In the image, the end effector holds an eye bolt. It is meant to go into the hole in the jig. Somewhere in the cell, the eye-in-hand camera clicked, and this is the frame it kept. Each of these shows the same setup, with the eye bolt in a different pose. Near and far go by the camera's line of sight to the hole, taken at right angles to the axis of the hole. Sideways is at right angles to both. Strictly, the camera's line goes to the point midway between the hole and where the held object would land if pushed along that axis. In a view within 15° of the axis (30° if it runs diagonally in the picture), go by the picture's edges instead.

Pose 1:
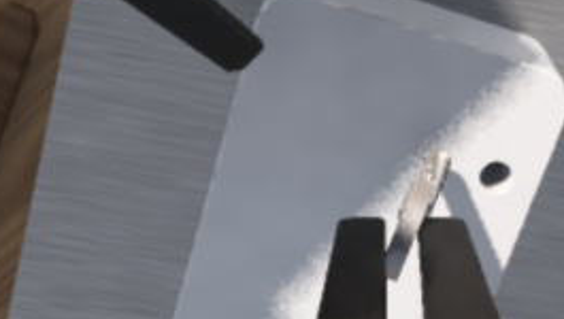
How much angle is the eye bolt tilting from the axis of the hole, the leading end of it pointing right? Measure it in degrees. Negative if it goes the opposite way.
+10
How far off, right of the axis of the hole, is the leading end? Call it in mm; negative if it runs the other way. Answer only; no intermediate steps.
-9.7
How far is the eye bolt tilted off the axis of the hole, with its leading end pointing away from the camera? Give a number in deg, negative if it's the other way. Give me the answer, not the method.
+4
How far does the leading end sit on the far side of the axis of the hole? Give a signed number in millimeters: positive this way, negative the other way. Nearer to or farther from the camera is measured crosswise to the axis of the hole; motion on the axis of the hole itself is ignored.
-6.7
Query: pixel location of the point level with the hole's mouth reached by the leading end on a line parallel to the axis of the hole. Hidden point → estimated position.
(436, 155)

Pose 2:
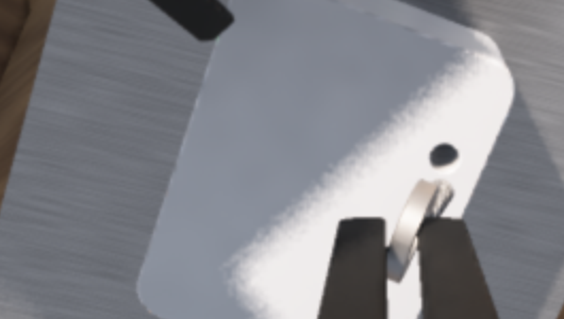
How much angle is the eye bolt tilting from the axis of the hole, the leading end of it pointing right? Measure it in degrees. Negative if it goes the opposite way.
+9
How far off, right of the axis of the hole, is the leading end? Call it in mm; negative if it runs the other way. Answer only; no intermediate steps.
-1.7
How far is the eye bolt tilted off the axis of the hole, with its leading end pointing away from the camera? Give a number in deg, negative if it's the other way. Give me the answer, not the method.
+11
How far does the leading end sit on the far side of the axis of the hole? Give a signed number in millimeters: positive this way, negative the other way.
-0.7
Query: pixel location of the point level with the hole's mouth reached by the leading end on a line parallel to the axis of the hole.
(435, 156)

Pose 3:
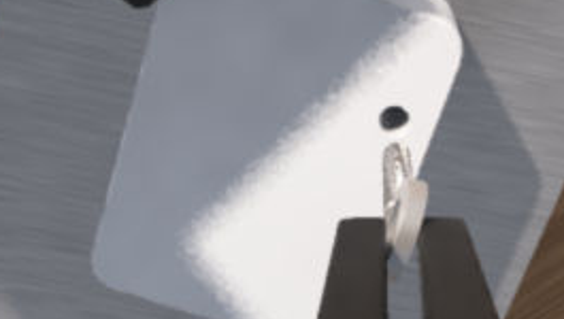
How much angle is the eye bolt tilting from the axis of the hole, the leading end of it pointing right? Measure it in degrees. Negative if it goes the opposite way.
0
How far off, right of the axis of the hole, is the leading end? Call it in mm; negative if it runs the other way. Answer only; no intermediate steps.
0.0
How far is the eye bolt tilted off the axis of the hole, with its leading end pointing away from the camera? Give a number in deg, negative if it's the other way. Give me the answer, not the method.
0
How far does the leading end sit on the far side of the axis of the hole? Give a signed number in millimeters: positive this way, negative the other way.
0.0
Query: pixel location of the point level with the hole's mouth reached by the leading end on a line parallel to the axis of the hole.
(394, 121)

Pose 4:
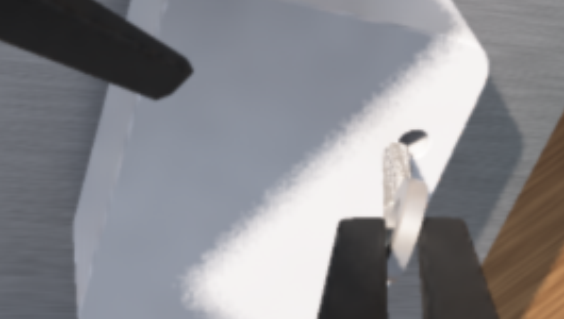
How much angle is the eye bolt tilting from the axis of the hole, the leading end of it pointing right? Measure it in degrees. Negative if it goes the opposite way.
+7
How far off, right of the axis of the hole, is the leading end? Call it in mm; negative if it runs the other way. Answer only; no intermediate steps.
-3.6
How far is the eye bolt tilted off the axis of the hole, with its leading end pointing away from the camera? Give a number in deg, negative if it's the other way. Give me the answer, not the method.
+21
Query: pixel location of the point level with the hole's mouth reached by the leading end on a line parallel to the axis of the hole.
(394, 151)

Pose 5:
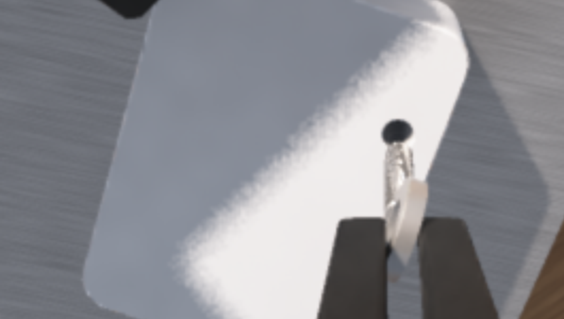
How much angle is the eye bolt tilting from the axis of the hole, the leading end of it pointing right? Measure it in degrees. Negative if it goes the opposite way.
+1
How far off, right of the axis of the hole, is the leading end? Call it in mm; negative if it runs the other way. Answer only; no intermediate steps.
0.0
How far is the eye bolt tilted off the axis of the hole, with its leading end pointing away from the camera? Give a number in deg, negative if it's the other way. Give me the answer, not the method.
0
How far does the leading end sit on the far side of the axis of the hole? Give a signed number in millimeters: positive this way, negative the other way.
+0.1
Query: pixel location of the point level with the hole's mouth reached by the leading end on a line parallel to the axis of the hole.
(397, 135)

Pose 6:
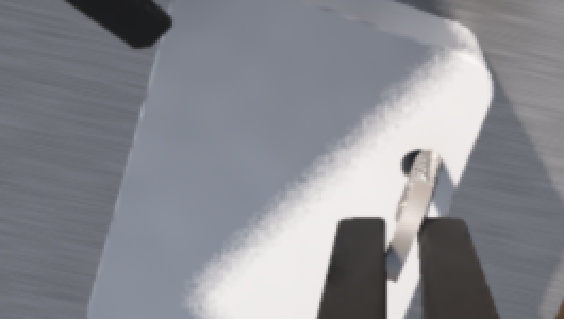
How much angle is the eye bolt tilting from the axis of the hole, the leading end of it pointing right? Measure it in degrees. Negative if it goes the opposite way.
+8
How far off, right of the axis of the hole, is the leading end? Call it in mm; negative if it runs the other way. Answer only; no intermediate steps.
+1.9
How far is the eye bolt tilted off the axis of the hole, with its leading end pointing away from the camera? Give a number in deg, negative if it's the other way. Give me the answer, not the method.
+3
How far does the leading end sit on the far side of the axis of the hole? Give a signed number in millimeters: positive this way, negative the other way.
-0.6
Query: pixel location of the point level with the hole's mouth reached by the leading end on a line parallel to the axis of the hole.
(428, 161)

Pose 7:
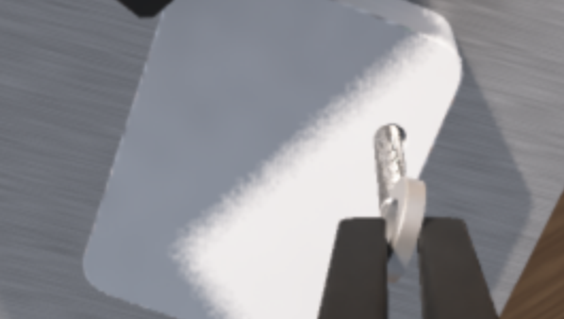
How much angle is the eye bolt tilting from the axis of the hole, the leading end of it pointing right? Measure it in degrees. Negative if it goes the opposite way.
-2
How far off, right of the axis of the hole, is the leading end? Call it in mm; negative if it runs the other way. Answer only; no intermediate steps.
-0.8
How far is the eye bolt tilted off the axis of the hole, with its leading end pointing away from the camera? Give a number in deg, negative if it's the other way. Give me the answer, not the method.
-6
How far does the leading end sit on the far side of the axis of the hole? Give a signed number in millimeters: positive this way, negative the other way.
-7.1
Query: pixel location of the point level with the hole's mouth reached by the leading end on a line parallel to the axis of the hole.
(386, 104)

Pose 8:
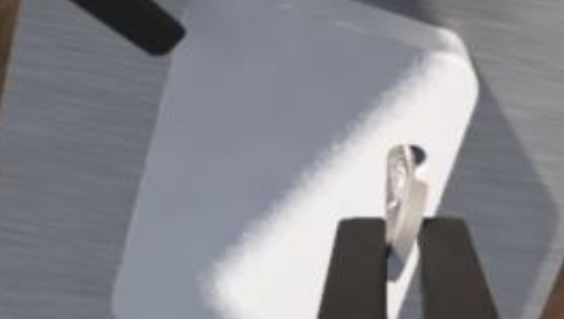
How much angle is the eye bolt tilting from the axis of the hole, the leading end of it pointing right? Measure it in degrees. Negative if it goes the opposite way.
+1
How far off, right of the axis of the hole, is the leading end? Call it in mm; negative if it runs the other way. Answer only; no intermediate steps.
-2.0
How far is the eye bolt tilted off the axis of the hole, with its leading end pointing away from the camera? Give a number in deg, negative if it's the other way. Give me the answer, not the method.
0
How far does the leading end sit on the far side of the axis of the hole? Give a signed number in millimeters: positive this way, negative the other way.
-6.4
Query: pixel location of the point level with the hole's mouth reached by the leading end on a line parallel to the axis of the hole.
(399, 129)
